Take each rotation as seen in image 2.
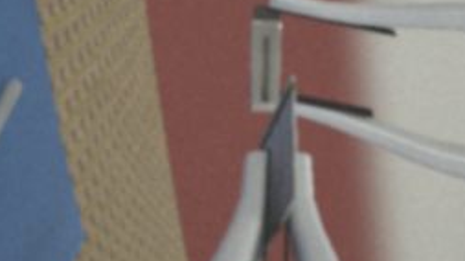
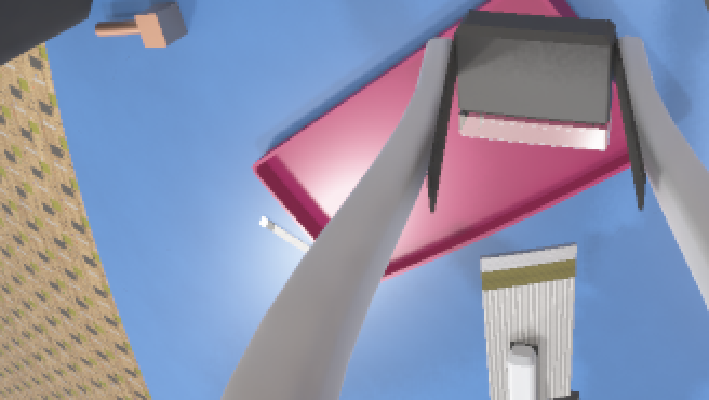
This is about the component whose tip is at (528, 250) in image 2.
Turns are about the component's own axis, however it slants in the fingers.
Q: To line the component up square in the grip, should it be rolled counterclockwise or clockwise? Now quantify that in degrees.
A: 23° clockwise

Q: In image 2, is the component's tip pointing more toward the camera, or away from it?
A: toward

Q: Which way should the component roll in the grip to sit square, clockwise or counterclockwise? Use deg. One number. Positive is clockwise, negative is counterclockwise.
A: 23
